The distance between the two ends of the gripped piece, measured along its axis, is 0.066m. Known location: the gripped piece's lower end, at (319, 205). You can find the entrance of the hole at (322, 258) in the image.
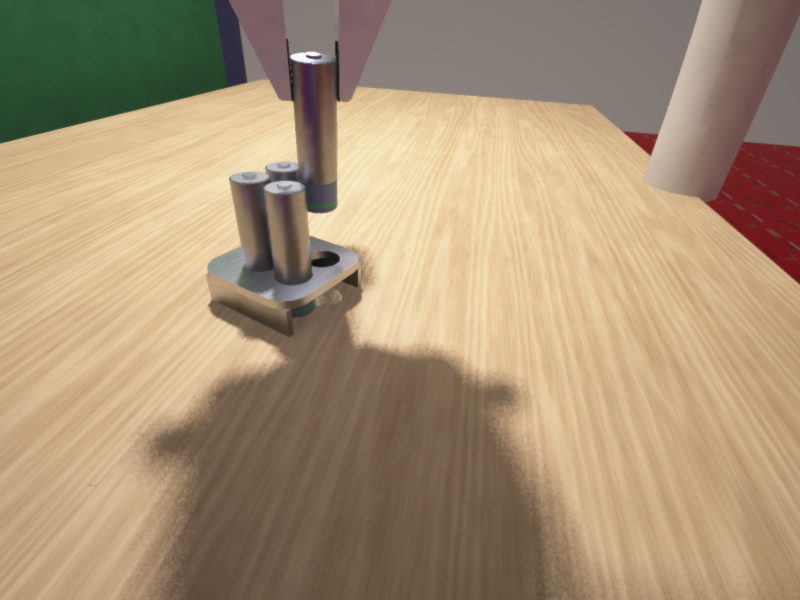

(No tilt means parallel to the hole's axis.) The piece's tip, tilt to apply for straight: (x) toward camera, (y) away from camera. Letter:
x

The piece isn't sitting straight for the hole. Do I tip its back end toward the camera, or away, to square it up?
Away

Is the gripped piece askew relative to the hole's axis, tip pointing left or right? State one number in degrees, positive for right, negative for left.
-1
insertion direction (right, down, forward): [-0.05, 0.83, 0.56]
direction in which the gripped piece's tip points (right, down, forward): [-0.09, 0.76, 0.64]
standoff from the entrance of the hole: 30.4 mm
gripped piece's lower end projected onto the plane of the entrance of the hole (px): (322, 258)
